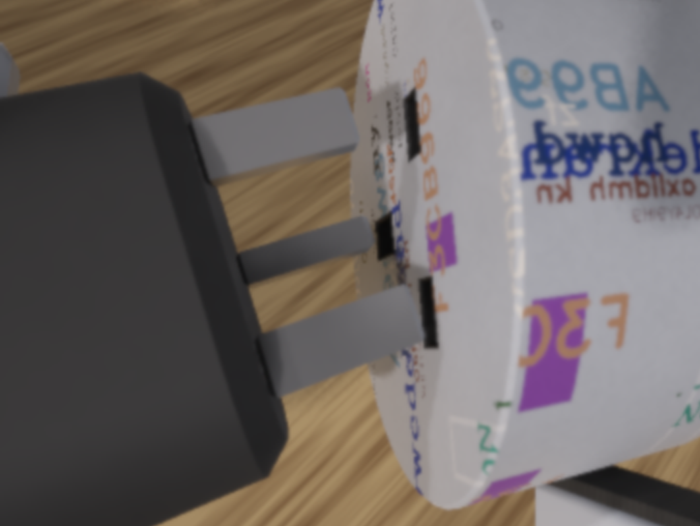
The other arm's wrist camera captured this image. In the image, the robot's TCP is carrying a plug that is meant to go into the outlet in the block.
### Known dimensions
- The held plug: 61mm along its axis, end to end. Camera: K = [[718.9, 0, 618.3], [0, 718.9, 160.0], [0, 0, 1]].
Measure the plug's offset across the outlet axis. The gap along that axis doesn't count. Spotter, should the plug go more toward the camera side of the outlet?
No
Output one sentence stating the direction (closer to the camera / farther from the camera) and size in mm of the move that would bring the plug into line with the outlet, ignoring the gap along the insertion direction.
Move it 3.8 mm farther from the camera.
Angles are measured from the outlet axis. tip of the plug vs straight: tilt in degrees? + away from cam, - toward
-6°
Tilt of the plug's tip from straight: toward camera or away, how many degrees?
Toward, 6°
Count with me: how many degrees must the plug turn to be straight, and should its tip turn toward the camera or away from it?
6 degrees, away from the camera.
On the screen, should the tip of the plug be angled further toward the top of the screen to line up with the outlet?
No
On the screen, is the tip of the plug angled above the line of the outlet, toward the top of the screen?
Yes
